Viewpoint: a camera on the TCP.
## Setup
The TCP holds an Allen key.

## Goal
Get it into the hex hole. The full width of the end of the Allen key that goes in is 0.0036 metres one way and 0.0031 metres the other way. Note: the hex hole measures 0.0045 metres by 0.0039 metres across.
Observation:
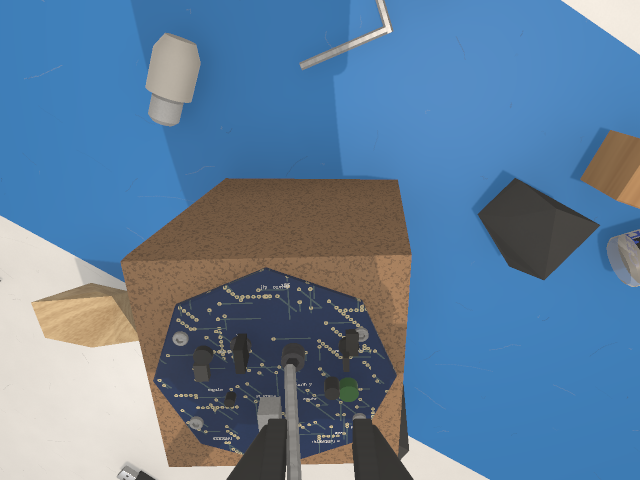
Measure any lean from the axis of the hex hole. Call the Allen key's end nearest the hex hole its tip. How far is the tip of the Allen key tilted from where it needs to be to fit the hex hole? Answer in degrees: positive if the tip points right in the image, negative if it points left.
-6°
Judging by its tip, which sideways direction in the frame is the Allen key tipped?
Left
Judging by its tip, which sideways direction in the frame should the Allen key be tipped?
Right
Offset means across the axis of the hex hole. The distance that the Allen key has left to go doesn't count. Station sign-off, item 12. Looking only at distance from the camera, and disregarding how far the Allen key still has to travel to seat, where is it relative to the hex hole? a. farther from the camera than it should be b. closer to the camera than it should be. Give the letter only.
a
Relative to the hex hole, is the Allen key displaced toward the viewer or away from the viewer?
Away from the viewer
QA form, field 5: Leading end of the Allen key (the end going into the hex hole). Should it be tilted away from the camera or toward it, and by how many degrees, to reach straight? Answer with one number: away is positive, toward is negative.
7°
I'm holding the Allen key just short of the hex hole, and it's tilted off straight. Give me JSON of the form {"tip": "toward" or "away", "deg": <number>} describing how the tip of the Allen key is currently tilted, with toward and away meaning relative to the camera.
{"tip": "toward", "deg": 7}
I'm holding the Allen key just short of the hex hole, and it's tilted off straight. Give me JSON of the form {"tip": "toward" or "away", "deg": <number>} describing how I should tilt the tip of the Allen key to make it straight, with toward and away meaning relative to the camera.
{"tip": "away", "deg": 7}
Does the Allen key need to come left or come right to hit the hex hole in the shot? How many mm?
Right, 1 mm
